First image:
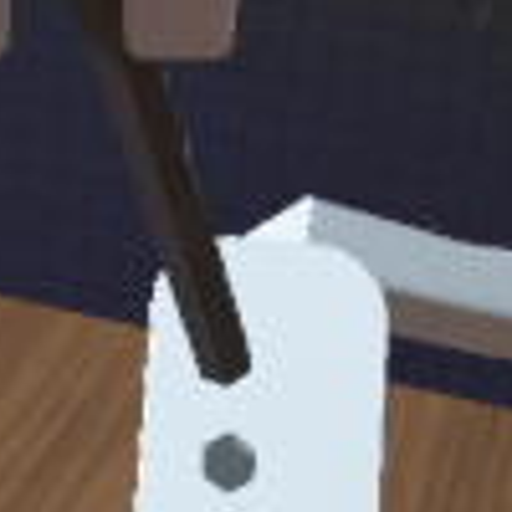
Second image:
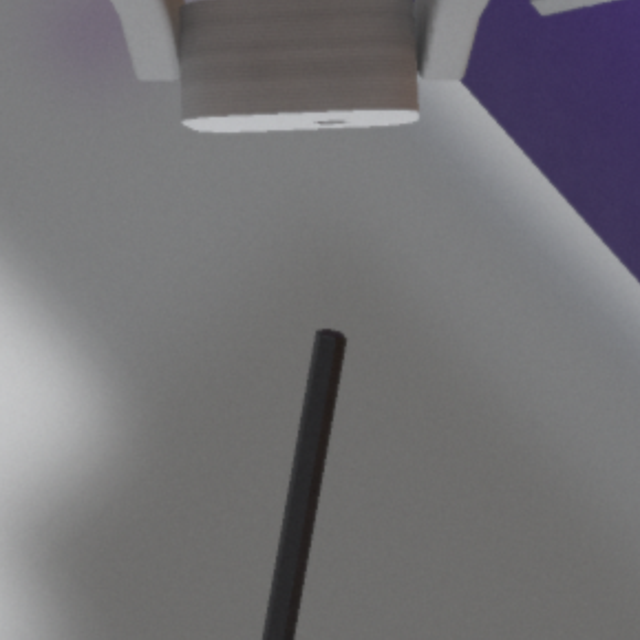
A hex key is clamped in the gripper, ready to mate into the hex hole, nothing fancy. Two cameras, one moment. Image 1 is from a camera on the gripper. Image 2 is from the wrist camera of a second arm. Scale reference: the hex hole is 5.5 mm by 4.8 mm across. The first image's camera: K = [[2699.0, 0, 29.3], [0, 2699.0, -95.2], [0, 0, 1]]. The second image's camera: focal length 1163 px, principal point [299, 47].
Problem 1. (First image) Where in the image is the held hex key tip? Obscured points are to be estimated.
[225, 363]

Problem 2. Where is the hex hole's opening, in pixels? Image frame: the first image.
[229, 462]

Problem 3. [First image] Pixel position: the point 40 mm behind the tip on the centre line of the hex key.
[134, 77]

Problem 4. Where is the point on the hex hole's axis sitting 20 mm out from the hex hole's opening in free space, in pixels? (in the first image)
[239, 409]

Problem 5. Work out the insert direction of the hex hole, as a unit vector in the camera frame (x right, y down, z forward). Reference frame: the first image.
[0.03, 0.40, 0.92]

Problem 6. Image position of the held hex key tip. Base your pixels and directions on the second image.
[331, 333]

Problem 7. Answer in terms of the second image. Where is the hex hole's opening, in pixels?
[332, 122]

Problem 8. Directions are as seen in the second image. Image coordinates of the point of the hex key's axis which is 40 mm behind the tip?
[283, 608]

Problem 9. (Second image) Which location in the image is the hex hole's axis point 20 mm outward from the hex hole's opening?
[337, 265]

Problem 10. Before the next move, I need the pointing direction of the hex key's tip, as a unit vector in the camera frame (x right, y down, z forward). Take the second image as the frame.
[0.17, -0.98, -0.06]

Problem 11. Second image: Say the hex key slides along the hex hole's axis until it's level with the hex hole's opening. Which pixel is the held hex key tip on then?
[324, 123]

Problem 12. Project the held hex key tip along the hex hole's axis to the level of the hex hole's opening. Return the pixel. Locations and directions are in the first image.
[212, 446]

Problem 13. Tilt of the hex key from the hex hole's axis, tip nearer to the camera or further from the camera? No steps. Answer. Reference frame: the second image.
Nearer

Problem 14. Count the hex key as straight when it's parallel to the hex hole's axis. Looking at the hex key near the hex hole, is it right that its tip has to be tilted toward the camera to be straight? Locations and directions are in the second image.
No

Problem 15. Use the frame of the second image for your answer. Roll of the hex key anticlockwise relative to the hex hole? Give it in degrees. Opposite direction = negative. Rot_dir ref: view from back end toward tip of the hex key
9

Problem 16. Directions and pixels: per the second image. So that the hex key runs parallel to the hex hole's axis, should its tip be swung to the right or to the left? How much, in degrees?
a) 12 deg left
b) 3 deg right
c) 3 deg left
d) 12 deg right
a

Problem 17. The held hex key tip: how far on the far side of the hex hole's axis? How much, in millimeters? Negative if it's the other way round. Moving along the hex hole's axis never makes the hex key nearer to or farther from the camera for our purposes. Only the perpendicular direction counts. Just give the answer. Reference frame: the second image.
2

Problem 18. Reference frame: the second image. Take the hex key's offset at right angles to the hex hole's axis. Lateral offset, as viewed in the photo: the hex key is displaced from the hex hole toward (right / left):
Left

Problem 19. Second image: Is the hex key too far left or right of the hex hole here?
left
